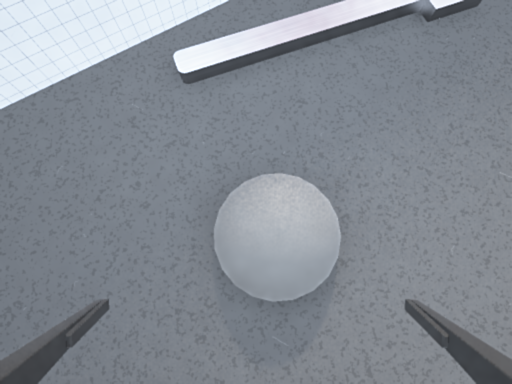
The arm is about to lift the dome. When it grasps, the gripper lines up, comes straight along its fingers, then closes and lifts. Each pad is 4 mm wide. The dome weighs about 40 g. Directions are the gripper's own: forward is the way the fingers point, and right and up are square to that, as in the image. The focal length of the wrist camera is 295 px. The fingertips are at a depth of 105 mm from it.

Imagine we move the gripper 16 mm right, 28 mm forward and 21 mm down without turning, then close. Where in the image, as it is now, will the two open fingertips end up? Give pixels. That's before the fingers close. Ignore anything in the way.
(177, 318) and (406, 318)

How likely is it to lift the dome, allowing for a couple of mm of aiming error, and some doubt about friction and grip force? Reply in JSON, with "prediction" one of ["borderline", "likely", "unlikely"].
{"prediction": "unlikely"}

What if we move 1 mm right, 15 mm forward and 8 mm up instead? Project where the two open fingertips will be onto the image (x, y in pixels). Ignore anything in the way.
(130, 267) and (389, 267)

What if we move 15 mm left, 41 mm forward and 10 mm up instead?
(119, 244) and (333, 244)
